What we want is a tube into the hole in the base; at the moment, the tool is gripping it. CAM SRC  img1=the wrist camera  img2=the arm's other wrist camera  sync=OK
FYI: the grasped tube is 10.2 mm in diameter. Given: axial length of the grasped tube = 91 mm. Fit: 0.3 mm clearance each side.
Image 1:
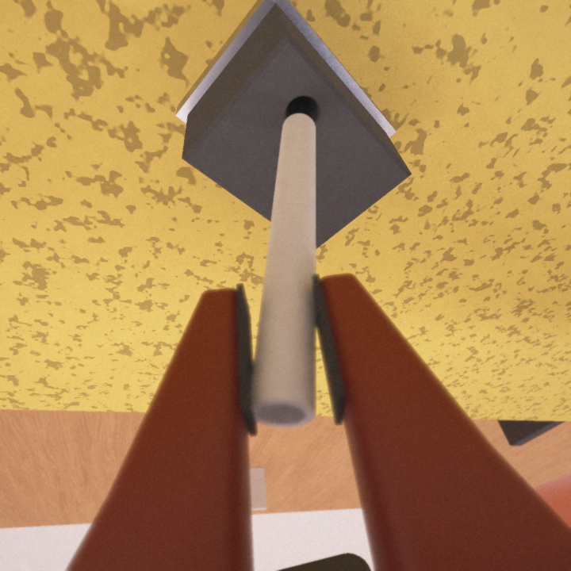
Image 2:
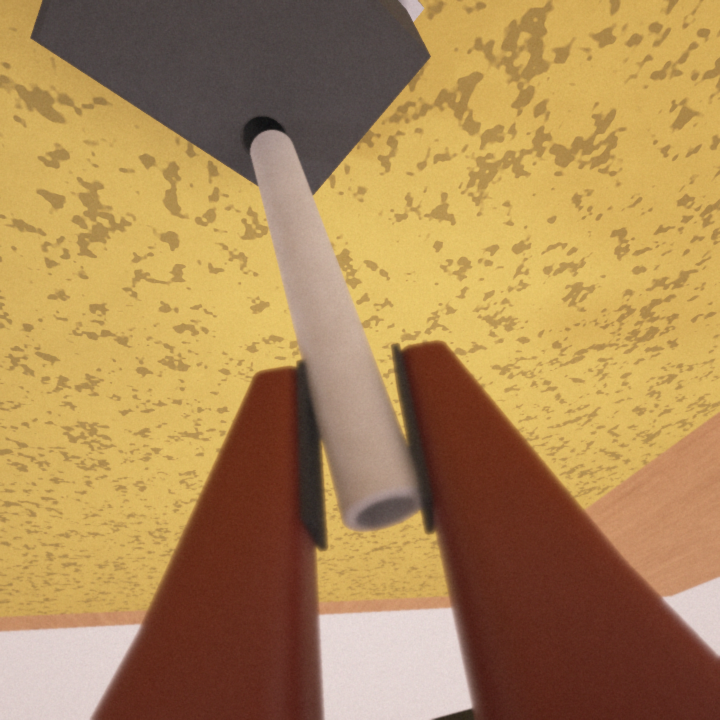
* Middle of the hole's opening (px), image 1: [302, 114]
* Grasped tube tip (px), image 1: [298, 130]
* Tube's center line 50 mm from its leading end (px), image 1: [292, 236]
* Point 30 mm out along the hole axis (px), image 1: [318, 162]
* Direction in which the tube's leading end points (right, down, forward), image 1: [0.05, -0.74, 0.67]
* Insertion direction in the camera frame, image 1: [-0.11, -0.73, 0.67]
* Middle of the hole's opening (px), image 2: [264, 139]
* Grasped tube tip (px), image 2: [272, 152]
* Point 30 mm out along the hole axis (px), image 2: [260, 208]
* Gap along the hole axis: 9 mm
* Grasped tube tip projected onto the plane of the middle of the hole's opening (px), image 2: [273, 134]
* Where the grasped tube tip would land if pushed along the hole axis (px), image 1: [295, 117]
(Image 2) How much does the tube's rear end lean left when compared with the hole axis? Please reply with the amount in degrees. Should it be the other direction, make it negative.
-9
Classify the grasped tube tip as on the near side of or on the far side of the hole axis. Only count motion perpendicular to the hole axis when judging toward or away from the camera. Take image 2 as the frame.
Near side
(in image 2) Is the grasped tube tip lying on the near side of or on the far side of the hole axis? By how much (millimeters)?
Near side, 2 mm
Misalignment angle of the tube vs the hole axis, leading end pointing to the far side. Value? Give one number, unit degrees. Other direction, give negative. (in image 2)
3
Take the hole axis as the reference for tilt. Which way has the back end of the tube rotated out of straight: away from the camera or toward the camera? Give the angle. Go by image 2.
Toward the camera, 3°
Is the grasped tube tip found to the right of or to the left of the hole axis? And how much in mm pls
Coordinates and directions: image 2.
Right, 2 mm
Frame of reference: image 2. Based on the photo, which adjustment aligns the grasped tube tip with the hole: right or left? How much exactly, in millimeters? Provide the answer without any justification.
Left, 2 mm
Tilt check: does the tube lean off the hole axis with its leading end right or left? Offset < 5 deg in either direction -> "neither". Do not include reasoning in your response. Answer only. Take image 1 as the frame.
Right
